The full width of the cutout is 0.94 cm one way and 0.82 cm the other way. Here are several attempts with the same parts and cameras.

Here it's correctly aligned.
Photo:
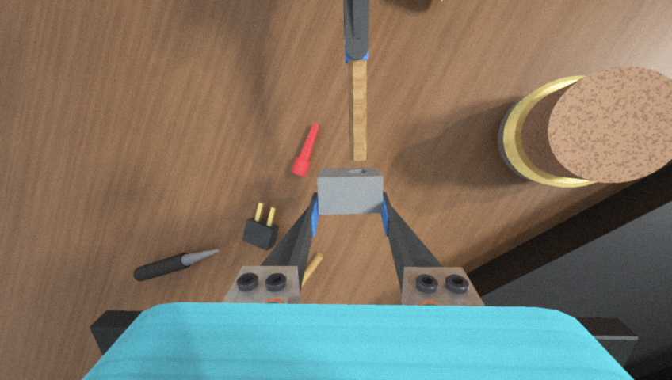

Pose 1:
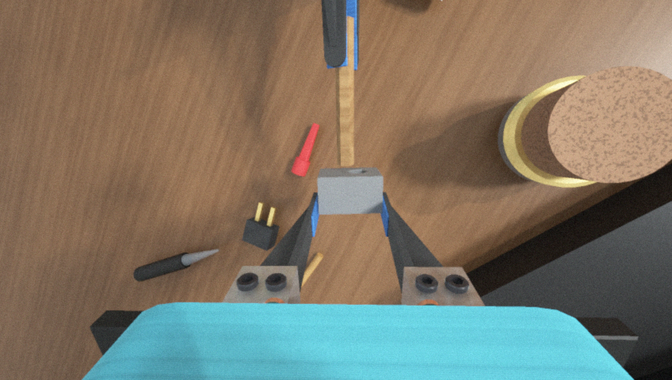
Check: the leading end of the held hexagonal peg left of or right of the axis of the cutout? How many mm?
Left, 6 mm
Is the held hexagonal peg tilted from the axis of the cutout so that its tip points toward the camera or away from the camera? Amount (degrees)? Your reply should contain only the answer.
Away, 5°
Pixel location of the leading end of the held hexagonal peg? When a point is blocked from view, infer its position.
(345, 164)
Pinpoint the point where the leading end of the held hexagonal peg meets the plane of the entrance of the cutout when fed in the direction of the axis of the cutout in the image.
(345, 169)
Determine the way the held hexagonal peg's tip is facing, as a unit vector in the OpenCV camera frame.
[0.02, 0.94, 0.35]
